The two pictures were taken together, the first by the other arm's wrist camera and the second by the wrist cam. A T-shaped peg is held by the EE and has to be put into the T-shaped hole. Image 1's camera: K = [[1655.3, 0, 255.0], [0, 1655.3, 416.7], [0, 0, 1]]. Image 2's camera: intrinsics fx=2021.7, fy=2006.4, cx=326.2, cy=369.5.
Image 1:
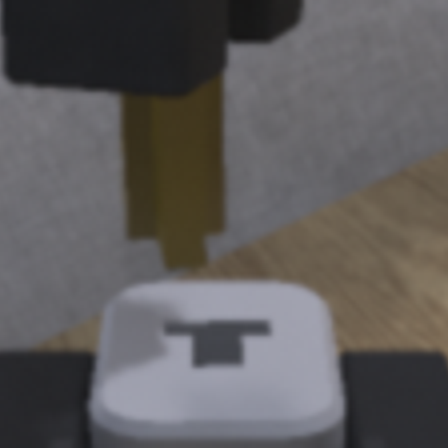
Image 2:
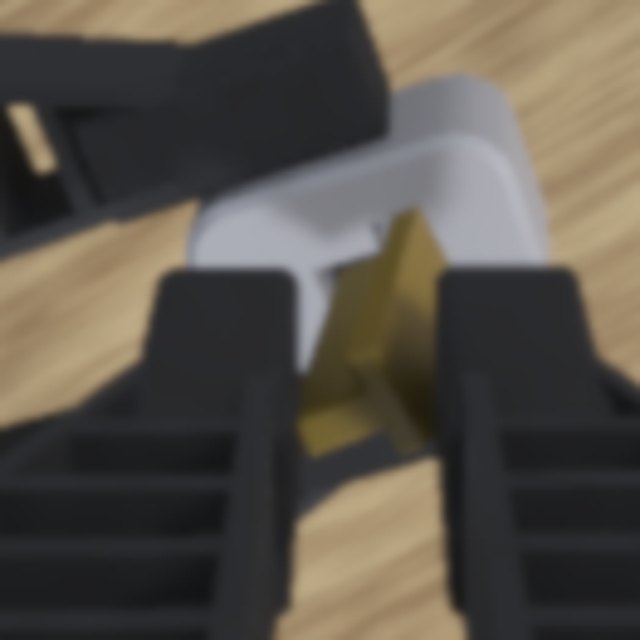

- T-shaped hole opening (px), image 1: x=217, y=343
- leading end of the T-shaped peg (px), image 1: x=179, y=250
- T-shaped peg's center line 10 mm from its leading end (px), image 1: x=176, y=133
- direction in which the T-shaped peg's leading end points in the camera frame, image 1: [-0.01, 0.84, 0.54]
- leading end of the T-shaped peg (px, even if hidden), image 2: x=397, y=265
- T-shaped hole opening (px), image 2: x=372, y=277
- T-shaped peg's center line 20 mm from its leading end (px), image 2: x=360, y=387
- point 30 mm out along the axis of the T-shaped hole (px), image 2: x=348, y=455
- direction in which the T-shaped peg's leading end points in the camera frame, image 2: [0.16, -0.47, 0.87]
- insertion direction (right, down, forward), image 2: [0.07, -0.45, 0.89]
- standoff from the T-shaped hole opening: 6.7 mm
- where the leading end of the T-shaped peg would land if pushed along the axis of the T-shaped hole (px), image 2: x=400, y=232
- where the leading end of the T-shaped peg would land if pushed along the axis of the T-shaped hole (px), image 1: x=180, y=325
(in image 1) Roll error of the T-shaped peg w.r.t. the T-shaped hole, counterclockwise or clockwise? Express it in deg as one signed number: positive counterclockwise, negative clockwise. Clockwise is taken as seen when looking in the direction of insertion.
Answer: 9
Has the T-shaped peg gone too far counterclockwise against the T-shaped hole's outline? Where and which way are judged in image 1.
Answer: Yes
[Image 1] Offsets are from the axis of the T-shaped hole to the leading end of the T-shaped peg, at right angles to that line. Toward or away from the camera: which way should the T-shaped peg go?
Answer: Toward the camera
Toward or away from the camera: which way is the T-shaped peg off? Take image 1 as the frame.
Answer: Away from the camera
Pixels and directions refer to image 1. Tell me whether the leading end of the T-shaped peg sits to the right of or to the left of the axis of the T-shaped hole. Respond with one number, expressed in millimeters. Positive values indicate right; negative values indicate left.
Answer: -3.0
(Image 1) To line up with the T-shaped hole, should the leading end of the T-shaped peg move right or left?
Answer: right
